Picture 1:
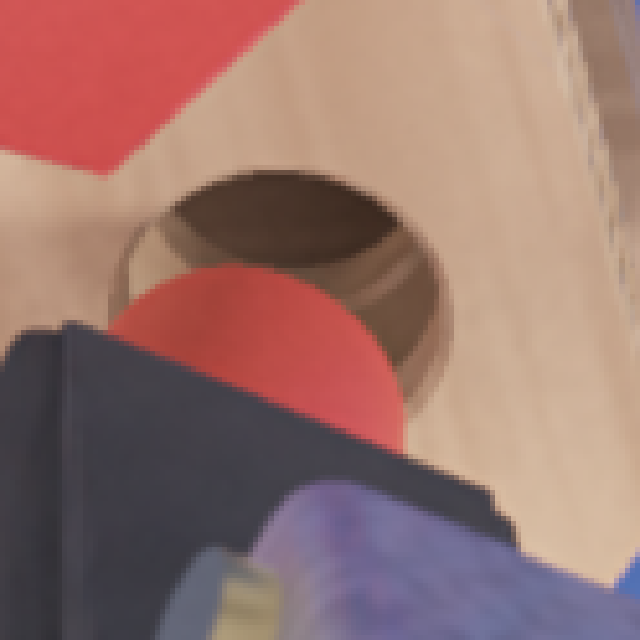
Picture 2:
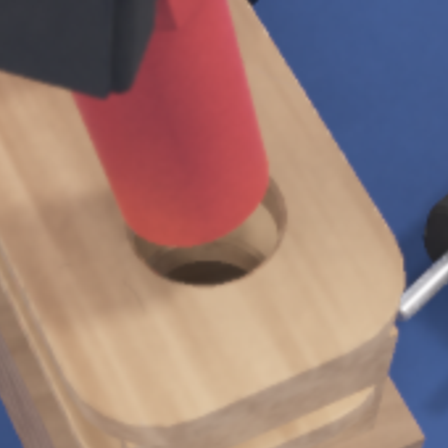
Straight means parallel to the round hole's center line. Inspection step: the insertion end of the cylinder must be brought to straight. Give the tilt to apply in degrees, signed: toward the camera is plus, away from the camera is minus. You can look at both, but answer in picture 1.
5.3°
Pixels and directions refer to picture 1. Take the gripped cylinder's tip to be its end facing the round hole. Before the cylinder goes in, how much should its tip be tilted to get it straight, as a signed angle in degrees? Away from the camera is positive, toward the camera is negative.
-5.3°
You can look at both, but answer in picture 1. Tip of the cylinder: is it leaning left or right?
Right.
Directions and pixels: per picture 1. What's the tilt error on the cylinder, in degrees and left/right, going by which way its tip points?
10.8° right
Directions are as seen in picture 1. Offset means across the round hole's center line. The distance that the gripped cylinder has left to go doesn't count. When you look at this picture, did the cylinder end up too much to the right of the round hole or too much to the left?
left
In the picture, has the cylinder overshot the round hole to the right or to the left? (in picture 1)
It has overshot to the left.
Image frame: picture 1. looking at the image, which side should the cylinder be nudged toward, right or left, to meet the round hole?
right
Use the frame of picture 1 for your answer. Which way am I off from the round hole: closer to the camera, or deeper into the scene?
Deeper into the scene.
